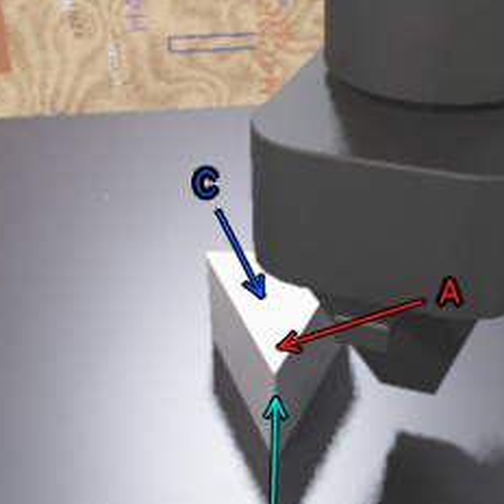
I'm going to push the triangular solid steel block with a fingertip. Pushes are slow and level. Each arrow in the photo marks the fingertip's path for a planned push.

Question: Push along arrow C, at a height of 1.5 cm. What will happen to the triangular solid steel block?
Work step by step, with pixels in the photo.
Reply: The push goes from [218, 211] to [261, 295].
In the photo, it goes mostly down.
The center of mass is at [277, 331]. Projected to the push's height, it's at [277, 324].
The push's line passes through the center of mass.
Pushing down, through the center of mass, slides it with almost no turn.
Answer: It slides along with almost no turn.
